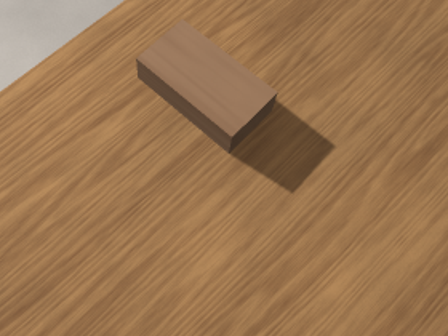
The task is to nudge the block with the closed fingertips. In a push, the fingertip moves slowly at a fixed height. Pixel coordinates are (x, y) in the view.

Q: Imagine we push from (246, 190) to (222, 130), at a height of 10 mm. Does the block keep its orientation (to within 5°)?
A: Yes
